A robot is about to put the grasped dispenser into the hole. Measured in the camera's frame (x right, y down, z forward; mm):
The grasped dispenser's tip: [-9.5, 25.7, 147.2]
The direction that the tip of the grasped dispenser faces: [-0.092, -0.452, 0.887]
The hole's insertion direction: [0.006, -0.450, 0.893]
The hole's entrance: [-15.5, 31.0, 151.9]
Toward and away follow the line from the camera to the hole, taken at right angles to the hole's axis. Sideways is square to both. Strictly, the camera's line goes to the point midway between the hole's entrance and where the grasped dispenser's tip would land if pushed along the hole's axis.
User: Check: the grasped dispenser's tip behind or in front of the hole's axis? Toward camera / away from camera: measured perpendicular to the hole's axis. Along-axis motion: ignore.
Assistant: in front
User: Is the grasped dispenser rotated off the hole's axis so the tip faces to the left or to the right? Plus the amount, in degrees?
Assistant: left, 6°
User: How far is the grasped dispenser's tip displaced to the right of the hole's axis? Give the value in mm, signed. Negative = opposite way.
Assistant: 5.0
